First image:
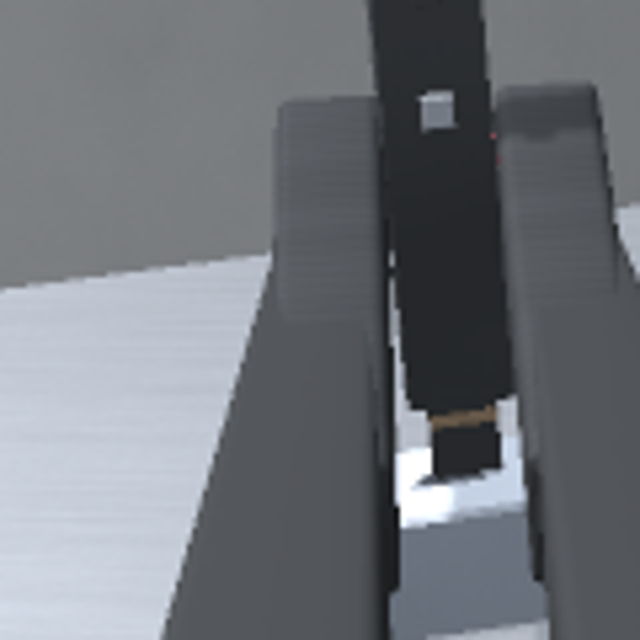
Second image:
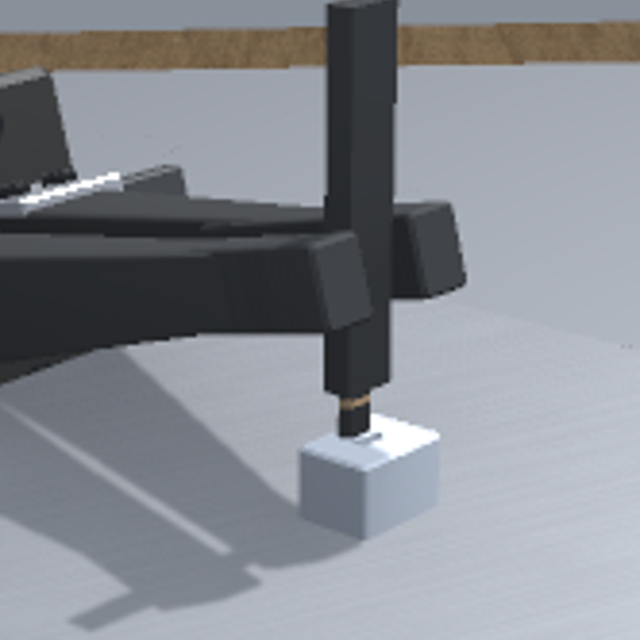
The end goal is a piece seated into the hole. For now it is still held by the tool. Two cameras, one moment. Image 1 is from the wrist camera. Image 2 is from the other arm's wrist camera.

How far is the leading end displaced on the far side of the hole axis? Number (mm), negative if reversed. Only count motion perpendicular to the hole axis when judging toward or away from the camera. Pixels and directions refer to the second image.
-0.3
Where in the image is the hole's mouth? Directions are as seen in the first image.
[448, 478]
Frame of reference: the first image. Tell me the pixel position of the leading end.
[467, 471]
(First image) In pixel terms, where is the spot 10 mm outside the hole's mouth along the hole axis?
[436, 340]
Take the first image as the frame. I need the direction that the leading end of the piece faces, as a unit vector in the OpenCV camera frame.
[0.09, 0.97, 0.21]
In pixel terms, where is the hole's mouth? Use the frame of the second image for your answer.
[369, 439]
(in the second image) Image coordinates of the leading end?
[356, 433]
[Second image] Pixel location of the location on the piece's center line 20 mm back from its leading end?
[358, 263]
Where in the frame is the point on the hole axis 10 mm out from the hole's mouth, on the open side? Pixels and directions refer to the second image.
[369, 355]
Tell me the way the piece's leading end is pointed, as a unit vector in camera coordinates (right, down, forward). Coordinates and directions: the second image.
[0.03, 0.93, 0.36]
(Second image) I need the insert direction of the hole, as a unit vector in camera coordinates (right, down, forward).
[0.05, 0.93, 0.35]
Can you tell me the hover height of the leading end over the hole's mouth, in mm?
0.8
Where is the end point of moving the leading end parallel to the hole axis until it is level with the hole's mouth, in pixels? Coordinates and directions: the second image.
[356, 440]
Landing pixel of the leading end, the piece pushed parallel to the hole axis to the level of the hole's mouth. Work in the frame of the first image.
[468, 482]
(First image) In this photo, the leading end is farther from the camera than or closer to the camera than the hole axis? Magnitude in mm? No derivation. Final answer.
0.8 mm closer
